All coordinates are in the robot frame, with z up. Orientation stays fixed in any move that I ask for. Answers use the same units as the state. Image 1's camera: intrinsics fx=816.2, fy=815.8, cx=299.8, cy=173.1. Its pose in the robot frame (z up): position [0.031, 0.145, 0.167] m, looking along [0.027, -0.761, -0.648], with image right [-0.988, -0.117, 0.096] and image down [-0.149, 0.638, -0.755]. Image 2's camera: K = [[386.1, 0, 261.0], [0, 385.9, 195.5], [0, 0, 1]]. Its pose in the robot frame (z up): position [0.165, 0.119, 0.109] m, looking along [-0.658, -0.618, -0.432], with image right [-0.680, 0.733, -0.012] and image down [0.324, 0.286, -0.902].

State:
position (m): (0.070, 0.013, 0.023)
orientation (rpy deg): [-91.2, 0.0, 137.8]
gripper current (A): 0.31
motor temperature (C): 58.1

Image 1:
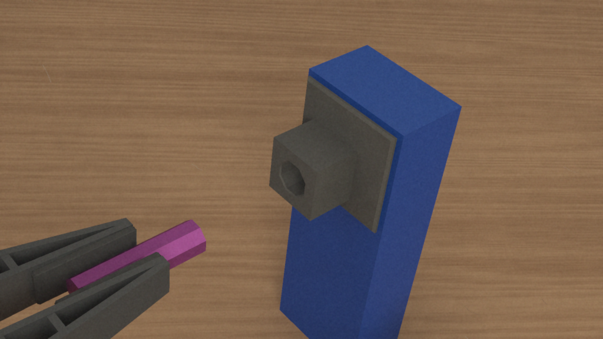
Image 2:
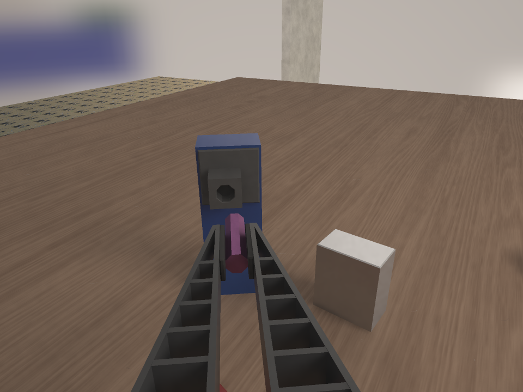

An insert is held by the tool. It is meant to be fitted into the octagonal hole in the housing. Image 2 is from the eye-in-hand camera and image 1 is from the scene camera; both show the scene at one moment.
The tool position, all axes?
(0.070, 0.013, 0.023)
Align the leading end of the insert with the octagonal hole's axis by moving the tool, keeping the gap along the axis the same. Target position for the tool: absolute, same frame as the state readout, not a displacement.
(0.073, 0.010, 0.021)
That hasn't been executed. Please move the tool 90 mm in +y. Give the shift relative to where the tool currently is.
(0.000, 0.090, 0.000)
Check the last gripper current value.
0.31 A
